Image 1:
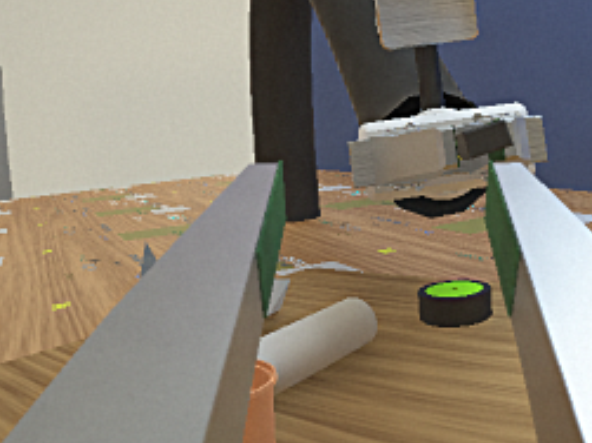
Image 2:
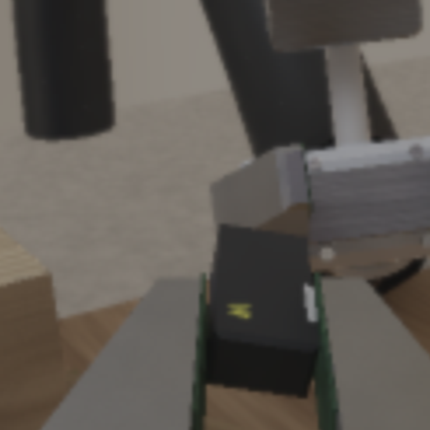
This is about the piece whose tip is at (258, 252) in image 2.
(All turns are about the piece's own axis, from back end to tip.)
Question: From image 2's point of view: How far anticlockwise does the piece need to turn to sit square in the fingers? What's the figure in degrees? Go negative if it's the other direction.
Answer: +10

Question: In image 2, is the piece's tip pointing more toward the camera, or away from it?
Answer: Away
